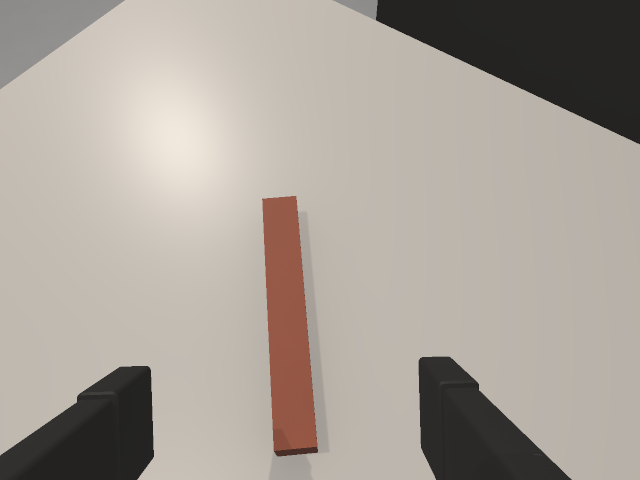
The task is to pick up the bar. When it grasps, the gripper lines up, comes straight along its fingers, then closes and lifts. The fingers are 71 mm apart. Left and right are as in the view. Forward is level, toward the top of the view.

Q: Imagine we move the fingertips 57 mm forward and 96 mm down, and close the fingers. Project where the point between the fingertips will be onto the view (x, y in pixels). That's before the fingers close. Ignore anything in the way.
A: (304, 329)

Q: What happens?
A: It's held firmly, and lifts cleanly.

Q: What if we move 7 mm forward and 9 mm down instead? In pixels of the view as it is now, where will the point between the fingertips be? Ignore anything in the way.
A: (288, 391)

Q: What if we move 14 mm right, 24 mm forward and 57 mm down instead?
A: (336, 377)

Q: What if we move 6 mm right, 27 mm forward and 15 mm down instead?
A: (310, 330)

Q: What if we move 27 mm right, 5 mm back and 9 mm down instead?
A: (384, 435)

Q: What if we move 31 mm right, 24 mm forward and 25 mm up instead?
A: (406, 287)

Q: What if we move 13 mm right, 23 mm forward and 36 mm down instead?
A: (332, 363)
